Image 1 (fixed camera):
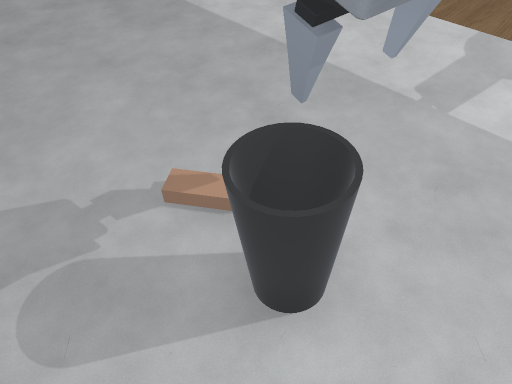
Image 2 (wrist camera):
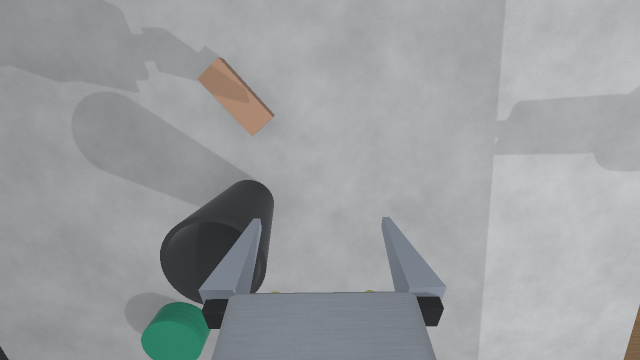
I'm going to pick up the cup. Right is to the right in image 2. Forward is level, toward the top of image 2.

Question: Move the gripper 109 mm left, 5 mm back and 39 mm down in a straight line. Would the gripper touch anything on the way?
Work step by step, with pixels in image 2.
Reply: Path of the gripper's tip: (321, 222) to (163, 203)
Height above the table: 102 mm to 63 mm
After 18 mm, a finger hits the cup at (234, 223).
Answer: Yes.
